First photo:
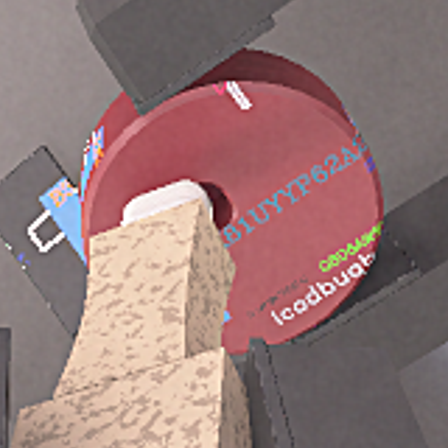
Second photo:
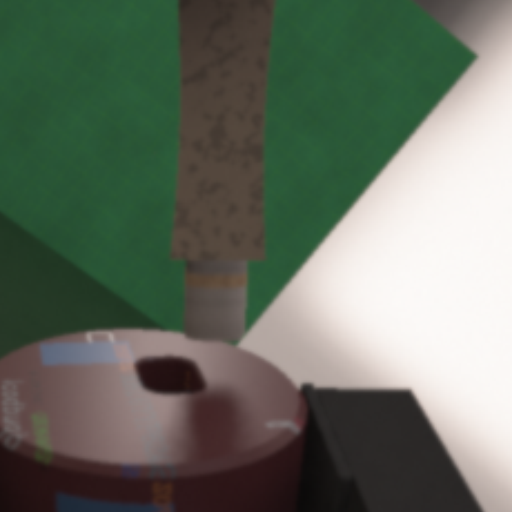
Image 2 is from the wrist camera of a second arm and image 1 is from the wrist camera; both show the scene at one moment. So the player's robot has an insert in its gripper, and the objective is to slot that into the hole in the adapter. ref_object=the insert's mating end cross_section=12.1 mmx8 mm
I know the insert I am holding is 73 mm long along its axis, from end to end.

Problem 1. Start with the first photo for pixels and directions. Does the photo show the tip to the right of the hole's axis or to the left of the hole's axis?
left
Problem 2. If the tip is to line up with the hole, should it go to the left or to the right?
right
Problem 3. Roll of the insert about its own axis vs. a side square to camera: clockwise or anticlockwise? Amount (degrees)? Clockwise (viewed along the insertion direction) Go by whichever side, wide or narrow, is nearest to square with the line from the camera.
anticlockwise, 31°
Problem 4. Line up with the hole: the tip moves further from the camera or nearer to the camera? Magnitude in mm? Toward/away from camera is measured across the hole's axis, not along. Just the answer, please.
further, 5.1 mm
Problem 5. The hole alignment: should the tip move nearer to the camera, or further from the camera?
further
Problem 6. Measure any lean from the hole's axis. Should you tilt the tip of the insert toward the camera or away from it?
away
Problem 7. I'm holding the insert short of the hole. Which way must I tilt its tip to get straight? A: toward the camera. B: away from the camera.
B
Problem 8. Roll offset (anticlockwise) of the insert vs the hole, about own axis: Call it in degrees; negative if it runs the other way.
-12
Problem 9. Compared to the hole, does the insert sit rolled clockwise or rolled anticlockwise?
clockwise
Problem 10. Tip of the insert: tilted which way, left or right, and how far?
9° to the right
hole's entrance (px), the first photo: (191, 221)
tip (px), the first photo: (168, 211)
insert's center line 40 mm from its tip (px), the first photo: (143, 389)
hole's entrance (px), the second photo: (169, 374)
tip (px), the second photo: (213, 332)
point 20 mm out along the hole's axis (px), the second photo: (176, 232)
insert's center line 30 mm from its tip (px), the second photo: (220, 103)
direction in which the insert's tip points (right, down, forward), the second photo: [0.01, 0.97, 0.25]
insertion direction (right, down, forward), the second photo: [0.00, 0.91, 0.42]
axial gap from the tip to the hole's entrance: 5.8 mm
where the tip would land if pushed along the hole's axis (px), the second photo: (210, 371)
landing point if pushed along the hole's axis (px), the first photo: (165, 194)
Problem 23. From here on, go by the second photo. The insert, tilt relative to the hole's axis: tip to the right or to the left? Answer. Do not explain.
right
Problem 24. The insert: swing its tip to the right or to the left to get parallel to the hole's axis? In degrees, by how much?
left, 2°
